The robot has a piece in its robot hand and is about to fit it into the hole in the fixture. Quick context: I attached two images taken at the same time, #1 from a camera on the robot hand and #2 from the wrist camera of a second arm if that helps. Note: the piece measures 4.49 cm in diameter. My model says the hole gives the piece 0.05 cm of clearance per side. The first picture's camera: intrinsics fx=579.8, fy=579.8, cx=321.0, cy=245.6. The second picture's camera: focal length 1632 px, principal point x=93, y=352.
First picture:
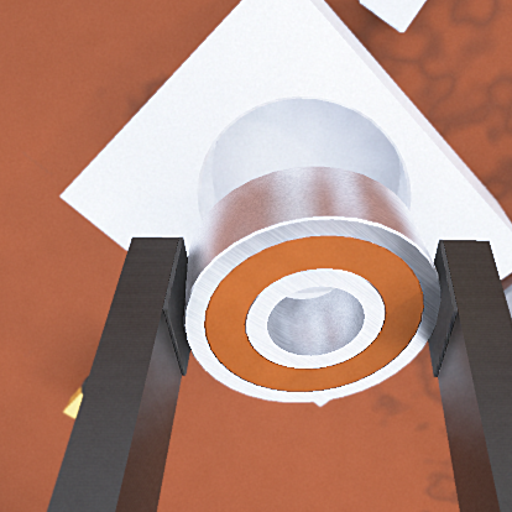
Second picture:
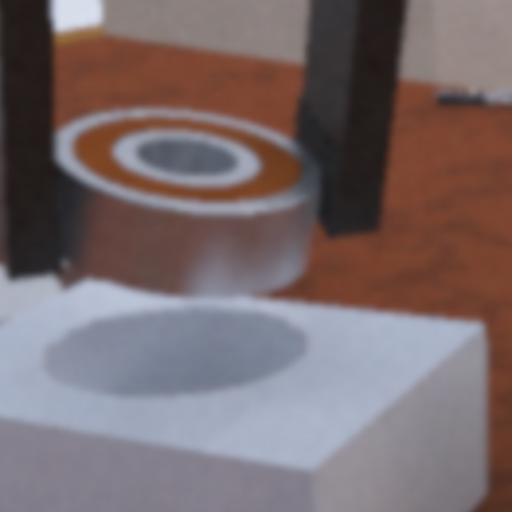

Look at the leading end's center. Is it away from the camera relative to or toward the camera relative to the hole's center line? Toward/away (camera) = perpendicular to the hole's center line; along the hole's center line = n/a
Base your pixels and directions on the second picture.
toward
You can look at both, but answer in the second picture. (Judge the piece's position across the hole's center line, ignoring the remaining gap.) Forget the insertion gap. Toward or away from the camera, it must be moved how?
Away from the camera
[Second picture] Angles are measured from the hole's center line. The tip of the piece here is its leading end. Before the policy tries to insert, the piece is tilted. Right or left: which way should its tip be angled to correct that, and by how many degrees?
Right, 10 degrees
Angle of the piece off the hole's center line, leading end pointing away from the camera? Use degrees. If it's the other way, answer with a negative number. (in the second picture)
8
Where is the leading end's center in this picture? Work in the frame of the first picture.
x=306, y=267
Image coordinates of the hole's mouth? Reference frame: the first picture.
x=304, y=203
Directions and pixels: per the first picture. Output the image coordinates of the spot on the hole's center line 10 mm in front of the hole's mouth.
x=303, y=222
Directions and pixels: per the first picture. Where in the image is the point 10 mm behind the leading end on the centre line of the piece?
x=312, y=303
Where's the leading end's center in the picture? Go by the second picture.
x=176, y=239
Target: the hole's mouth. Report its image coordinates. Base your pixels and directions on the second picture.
x=172, y=347
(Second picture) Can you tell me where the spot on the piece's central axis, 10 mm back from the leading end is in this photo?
x=183, y=184
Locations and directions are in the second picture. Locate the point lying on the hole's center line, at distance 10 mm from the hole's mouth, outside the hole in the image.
x=168, y=293
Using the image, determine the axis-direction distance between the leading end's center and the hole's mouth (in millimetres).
20.6 mm
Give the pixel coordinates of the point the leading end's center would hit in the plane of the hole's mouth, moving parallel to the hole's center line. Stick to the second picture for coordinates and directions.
x=184, y=354
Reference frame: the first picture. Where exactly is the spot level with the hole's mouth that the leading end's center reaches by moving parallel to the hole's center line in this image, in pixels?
x=308, y=220
